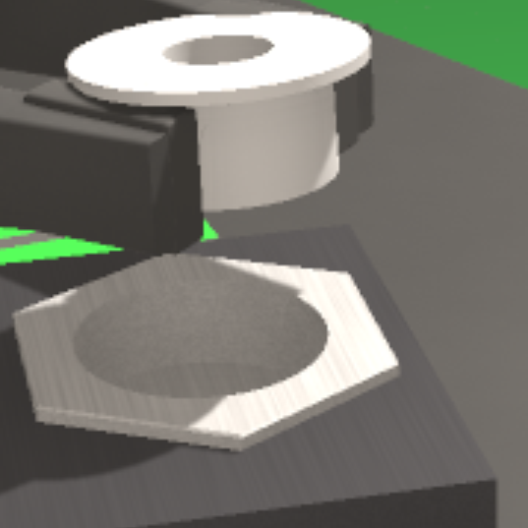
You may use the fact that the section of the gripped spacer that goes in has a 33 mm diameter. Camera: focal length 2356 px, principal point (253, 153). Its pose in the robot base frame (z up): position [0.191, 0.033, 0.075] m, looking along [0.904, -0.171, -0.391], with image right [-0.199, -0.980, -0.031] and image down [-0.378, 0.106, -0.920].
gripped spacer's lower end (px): (228, 174)
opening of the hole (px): (200, 336)
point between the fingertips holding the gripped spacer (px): (269, 134)
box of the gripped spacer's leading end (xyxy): [118, 140, 338, 210]
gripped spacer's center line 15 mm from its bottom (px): (220, 77)
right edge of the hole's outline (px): (328, 330)
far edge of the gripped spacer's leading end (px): (226, 141)
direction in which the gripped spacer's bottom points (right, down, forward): [0.08, 0.95, 0.30]
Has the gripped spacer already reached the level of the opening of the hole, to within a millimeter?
no
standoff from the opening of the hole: 24 mm
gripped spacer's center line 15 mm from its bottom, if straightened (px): (224, 80)
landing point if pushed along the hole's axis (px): (234, 320)
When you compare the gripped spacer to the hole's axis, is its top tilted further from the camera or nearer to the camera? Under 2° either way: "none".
further
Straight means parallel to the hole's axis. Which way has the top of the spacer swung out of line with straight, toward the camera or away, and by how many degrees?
Away from the camera, 6°
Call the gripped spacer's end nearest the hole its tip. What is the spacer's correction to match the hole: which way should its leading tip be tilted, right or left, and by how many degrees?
Left, 2 degrees
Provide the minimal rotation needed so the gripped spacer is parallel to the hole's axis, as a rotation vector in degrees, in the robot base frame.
[1, -6, 0]
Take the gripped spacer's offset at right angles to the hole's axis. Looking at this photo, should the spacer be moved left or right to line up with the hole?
It should be moved left.
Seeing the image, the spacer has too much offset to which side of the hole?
The right
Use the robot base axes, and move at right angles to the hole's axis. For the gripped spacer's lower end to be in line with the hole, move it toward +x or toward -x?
-x
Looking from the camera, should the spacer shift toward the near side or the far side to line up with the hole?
Near side
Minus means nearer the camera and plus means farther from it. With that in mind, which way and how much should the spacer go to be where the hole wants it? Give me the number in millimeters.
-5 mm
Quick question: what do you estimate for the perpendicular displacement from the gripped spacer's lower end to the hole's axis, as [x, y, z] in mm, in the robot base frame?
[-3.7, 5.8, 0.0]
